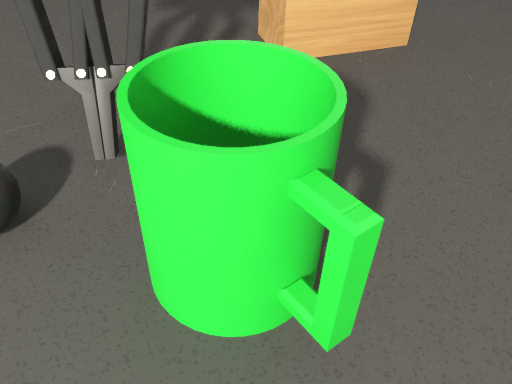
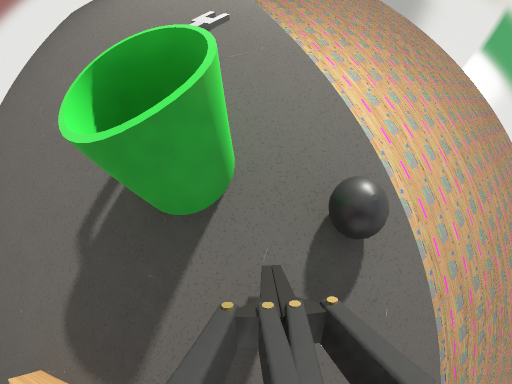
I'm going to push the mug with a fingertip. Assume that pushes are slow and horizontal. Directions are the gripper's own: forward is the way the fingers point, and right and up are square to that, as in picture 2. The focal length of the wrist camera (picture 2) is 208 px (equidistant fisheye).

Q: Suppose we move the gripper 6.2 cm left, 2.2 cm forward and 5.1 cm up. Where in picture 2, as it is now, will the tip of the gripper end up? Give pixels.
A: (176, 191)

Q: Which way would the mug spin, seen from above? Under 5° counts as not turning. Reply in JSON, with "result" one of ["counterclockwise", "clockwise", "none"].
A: {"result": "clockwise"}
